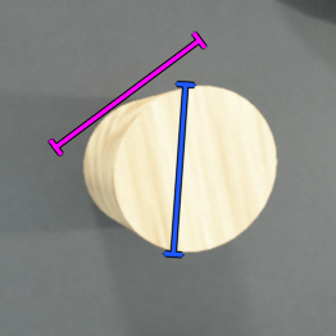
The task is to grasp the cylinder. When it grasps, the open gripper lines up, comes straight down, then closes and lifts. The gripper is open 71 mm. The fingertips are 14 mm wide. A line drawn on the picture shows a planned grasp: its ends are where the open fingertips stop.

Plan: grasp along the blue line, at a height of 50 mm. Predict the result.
It's held firmly, and lifts cleanly.
